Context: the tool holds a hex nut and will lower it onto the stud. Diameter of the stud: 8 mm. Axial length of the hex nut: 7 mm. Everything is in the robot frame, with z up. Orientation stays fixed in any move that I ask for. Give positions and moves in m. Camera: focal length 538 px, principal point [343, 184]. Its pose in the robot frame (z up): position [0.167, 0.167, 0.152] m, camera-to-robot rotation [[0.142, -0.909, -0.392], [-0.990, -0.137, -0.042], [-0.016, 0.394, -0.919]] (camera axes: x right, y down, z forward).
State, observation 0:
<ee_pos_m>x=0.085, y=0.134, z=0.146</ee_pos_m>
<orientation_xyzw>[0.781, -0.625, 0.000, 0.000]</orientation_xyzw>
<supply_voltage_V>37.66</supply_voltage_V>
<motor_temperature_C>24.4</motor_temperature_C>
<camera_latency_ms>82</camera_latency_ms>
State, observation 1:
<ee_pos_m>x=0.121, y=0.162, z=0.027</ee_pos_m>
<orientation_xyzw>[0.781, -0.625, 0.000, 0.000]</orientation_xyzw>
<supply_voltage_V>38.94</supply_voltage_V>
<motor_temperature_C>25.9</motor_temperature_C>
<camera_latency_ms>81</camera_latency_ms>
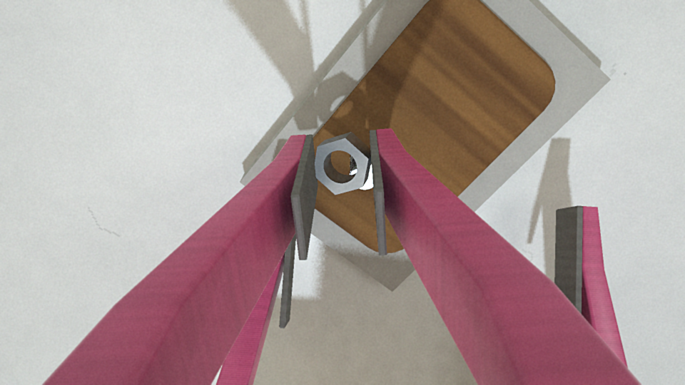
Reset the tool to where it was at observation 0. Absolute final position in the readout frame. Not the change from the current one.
x=0.085, y=0.134, z=0.146

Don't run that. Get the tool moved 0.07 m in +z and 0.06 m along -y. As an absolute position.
x=0.121, y=0.102, z=0.097

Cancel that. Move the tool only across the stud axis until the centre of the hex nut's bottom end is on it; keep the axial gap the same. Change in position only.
x=-0.005, y=-0.005, z=0.000
